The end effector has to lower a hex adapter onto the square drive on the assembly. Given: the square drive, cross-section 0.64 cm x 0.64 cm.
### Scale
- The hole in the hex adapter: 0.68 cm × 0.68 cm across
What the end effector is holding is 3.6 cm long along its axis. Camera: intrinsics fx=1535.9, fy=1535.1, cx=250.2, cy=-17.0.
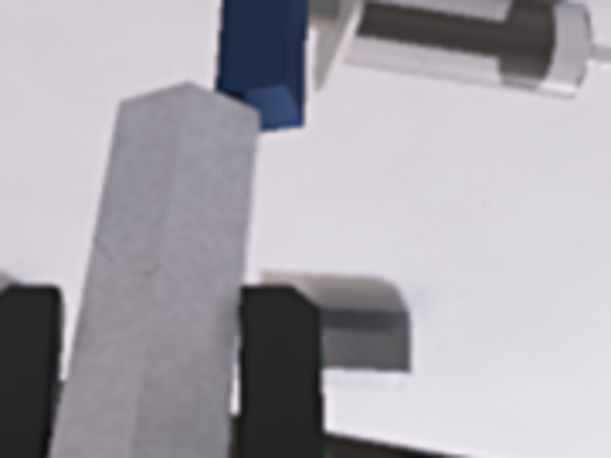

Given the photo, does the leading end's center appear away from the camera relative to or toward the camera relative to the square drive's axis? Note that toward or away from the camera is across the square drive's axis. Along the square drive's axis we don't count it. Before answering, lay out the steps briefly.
Leading end at (190, 128), square drive at (259, 111)
Gap along the axis ≈ 1.1 mm
Pushed straight on, it lands at (191, 118)
Its miss has a component of 11.2 px away from the camera
Scale that way ≈ 6.79 px/mm
Offset = 11.2 / 6.79 = 1.6 mm
So: away
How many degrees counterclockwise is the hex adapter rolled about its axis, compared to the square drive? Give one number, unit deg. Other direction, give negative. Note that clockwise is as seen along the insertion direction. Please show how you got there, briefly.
Across its leading end, its midline runs from (121, 123) to (259, 134)
Matched to the square drive, that would run from (125, 136) to (256, 120)
So it's rolled about 18° clockwise
So: -18
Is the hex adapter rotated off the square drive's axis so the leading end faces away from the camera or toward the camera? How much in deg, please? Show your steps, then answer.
If it were straight, the hex adapter would be seen about 56° from end-on
It's seen about 52° from end-on
Its back end leans 56 - 52 = 4° toward the camera, so its leading end points away from the camera
So: away, 4°
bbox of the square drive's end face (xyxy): [211, 84, 307, 137]
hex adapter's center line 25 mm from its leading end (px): (149, 400)
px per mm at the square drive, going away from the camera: 6.9
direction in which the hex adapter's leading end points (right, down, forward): [0.09, -0.72, 0.69]
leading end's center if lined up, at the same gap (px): (259, 122)
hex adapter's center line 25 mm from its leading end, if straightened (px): (166, 413)
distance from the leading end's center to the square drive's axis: 5.9 mm
